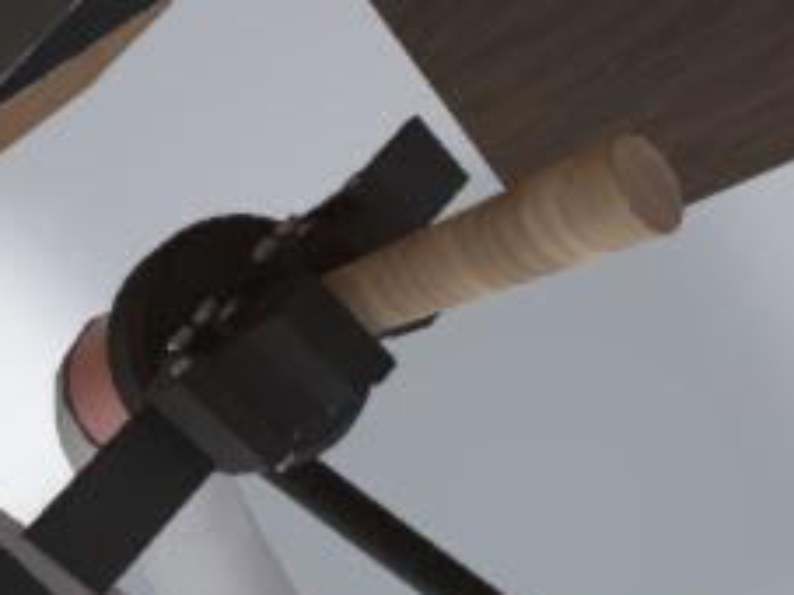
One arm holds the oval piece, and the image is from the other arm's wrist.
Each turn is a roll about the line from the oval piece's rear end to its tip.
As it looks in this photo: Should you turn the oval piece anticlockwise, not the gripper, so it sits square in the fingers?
Yes
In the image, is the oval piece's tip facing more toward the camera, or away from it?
Toward
